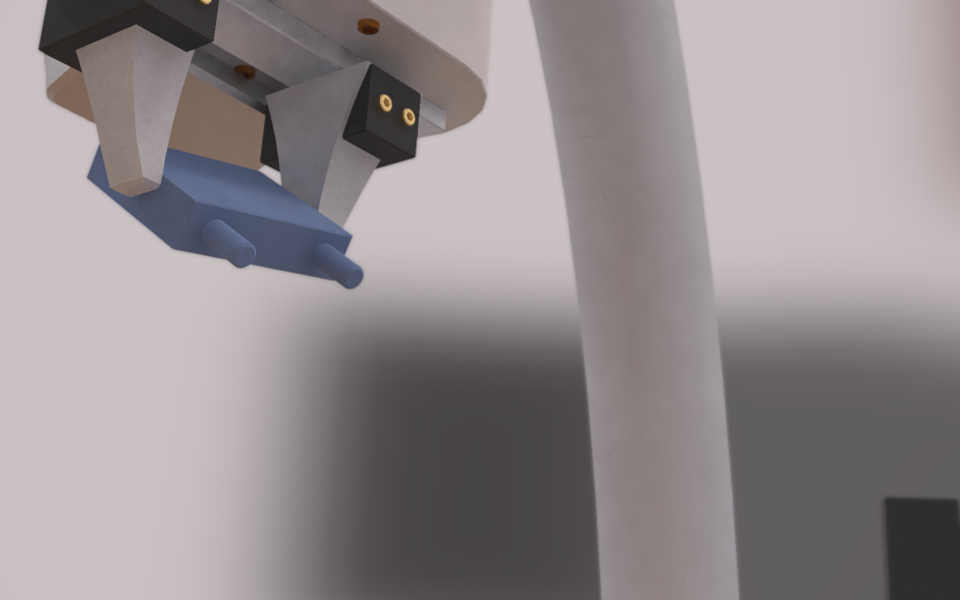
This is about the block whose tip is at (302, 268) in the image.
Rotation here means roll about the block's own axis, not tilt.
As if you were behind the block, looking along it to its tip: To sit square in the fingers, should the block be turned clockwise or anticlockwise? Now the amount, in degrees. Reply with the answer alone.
10 deg anticlockwise
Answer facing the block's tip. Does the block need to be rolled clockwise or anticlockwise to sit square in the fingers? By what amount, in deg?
10 deg clockwise
